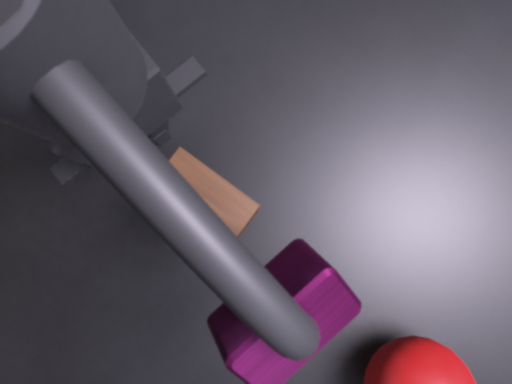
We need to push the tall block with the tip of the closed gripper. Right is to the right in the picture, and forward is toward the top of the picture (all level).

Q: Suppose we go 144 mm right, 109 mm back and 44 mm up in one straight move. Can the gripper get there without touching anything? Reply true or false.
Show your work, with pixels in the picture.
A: Path of the gripper's tip: [154, 141] to [436, 353]
Height above the table: 17 mm to 61 mm
After 21 mm, the body of the gripper hits the tall block at [187, 154].
Answer: false
